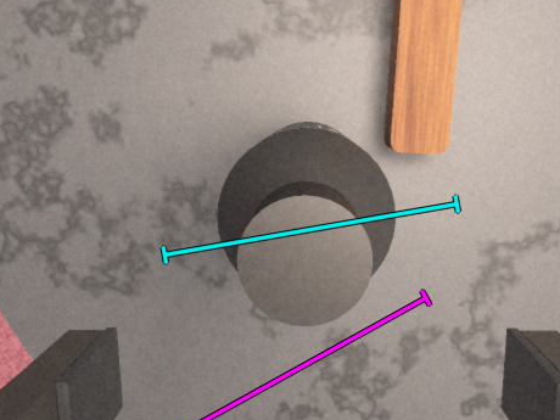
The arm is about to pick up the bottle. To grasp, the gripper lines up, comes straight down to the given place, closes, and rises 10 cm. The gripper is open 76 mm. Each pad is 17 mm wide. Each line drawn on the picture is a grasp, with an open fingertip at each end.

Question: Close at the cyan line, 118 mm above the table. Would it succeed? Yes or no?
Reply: Yes
